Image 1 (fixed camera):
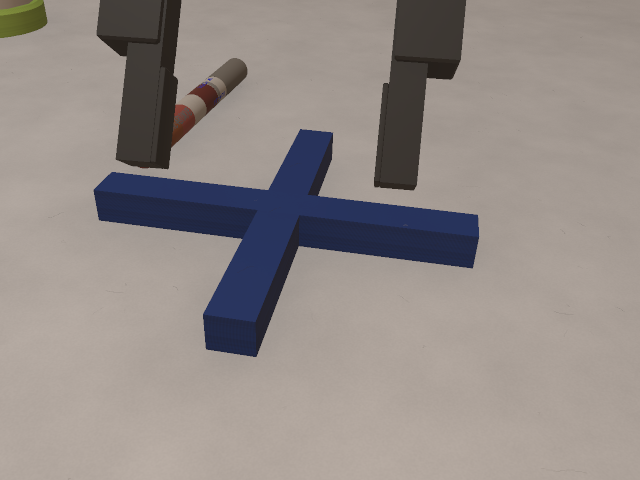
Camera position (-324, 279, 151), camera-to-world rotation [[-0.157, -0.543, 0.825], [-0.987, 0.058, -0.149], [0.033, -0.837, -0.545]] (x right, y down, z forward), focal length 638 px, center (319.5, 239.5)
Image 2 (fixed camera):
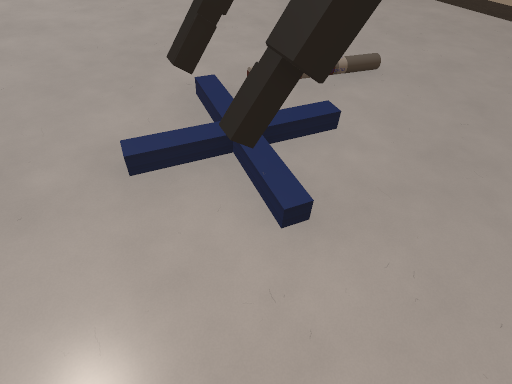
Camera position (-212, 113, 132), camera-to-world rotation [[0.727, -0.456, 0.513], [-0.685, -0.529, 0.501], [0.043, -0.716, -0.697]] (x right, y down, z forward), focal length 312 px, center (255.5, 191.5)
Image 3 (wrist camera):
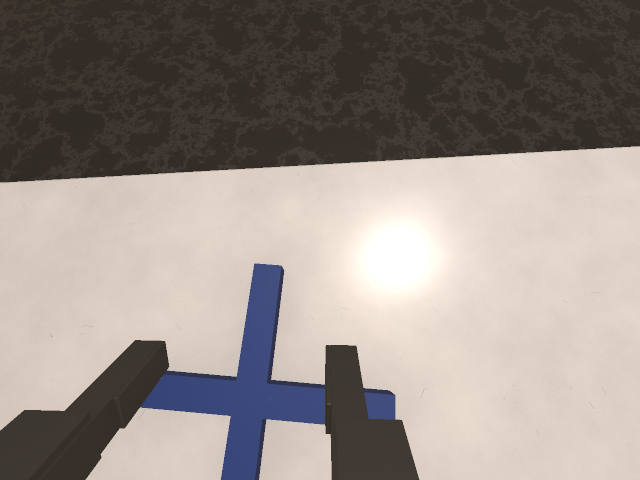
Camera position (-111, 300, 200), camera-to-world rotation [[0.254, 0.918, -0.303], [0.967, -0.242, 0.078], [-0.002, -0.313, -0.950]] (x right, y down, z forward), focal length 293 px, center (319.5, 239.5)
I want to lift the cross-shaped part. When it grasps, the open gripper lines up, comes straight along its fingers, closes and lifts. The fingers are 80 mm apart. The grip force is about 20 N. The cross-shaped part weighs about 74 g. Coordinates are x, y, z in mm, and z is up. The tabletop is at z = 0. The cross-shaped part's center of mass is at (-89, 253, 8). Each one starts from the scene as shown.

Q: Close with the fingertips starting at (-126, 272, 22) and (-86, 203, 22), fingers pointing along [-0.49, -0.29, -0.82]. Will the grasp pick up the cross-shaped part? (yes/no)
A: no

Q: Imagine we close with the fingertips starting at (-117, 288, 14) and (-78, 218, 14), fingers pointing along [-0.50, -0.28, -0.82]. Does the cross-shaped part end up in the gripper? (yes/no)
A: no

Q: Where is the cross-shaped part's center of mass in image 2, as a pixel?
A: (240, 133)
